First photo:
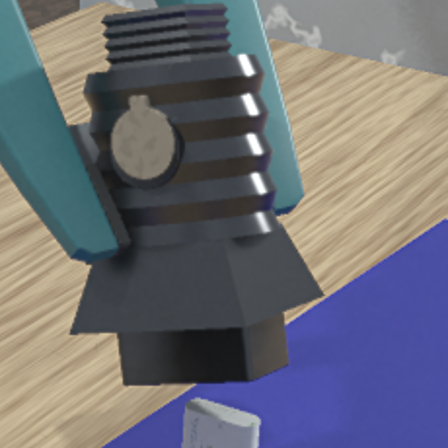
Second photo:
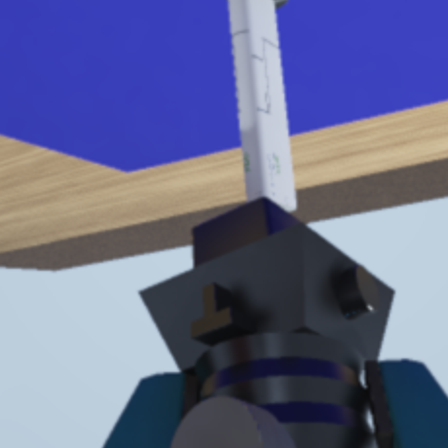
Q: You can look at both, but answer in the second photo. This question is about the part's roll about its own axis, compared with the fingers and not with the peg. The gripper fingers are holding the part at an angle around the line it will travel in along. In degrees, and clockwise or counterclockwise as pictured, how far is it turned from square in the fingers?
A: 31.1 degrees, counterclockwise
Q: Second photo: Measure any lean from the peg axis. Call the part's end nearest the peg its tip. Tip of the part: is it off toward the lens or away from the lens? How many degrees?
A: Away from the lens, 20.5°
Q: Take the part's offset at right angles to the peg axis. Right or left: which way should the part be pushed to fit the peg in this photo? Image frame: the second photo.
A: It should be pushed to the right.
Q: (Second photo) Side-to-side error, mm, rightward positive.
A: -1.8 mm
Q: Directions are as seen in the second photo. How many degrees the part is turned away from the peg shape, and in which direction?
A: 1.9° counterclockwise
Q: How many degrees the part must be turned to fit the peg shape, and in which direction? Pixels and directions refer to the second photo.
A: 1.9° clockwise
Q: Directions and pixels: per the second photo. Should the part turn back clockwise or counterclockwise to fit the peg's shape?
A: clockwise
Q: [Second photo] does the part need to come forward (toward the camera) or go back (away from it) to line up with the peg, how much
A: back, 3.1 mm
